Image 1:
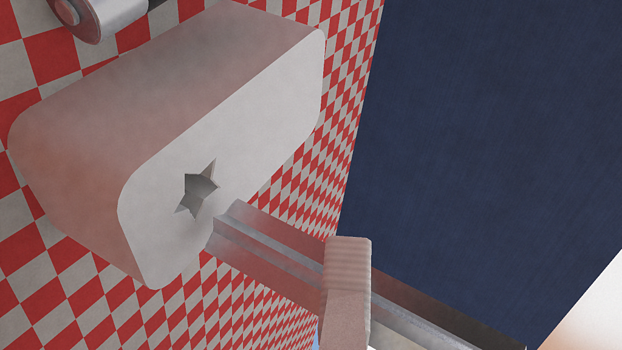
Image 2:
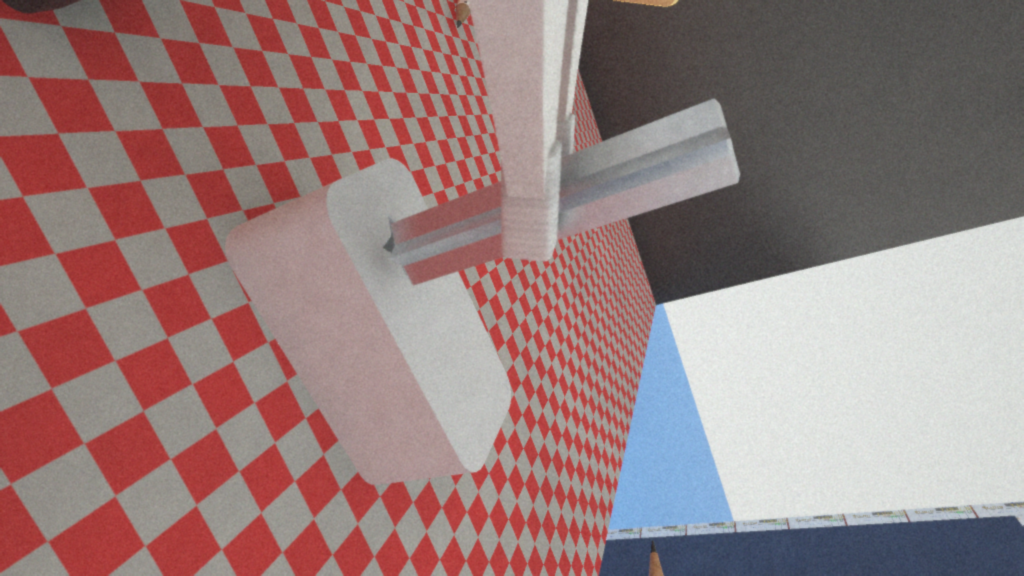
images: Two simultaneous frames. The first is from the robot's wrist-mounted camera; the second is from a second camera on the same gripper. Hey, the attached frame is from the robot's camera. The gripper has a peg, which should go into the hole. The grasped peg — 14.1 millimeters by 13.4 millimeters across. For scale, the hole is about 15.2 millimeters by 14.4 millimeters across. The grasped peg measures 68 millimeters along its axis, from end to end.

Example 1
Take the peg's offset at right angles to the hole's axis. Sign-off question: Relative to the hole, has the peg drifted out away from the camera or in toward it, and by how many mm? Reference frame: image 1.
Out away from the camera, 7.9 mm
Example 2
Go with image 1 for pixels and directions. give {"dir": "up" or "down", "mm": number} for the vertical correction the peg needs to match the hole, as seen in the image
{"dir": "up", "mm": 4.3}
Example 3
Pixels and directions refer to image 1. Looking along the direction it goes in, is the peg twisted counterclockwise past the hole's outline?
Yes.
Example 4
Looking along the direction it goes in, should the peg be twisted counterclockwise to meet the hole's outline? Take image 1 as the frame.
No.
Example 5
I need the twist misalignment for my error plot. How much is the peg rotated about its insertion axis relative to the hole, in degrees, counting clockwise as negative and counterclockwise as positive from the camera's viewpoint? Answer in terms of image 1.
5.0°
